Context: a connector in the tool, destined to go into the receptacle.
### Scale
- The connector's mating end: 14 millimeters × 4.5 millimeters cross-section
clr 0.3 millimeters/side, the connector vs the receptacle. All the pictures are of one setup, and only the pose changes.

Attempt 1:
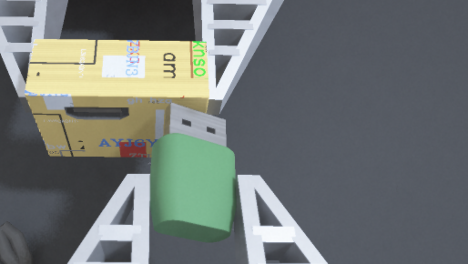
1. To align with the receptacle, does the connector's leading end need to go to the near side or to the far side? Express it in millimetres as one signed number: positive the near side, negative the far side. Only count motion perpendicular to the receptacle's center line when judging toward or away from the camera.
-2.5
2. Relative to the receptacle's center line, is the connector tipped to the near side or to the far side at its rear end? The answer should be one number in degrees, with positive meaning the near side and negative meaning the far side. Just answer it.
0.0
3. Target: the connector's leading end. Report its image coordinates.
(194, 115)

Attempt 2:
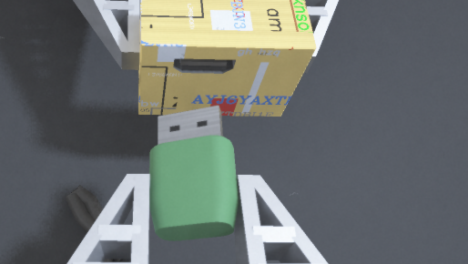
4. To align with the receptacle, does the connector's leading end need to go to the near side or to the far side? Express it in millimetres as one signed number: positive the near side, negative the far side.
+0.3
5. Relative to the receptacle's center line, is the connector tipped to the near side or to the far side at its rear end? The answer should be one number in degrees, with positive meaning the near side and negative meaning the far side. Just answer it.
+0.2
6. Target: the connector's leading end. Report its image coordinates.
(190, 115)
